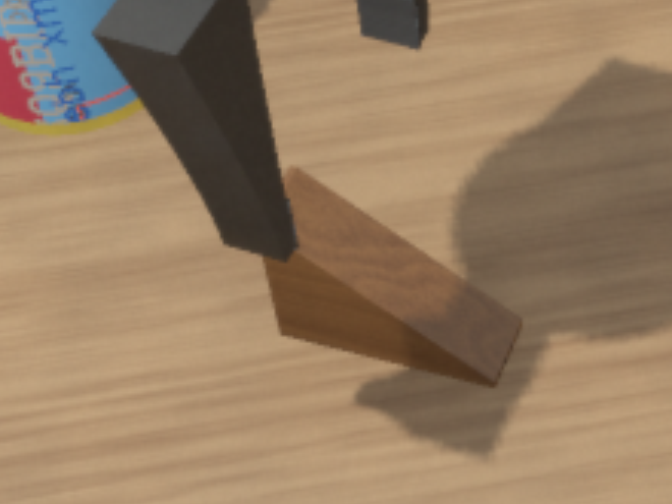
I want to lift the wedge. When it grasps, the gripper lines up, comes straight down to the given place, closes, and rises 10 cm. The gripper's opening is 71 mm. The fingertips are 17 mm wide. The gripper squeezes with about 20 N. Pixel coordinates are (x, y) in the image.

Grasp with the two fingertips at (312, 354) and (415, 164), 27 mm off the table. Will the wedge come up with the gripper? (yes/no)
yes
